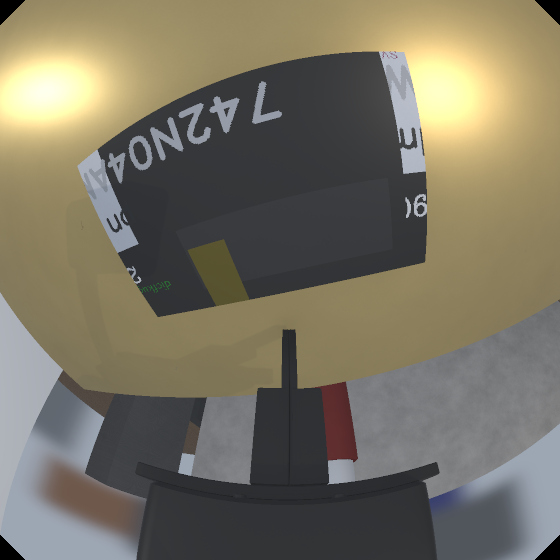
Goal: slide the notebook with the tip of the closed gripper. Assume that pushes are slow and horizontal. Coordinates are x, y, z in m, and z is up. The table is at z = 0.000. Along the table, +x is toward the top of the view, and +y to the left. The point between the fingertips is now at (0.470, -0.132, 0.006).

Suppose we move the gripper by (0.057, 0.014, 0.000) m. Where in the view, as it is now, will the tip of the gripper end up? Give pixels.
(261, 245)

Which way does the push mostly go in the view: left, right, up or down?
up

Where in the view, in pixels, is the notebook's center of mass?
(249, 194)

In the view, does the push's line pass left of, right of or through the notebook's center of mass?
Through it

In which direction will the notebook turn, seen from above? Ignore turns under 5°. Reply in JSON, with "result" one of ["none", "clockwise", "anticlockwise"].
{"result": "none"}

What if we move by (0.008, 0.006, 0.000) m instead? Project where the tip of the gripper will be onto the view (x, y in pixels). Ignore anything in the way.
(278, 324)

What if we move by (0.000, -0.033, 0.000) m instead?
(342, 333)

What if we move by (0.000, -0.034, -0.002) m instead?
(344, 331)
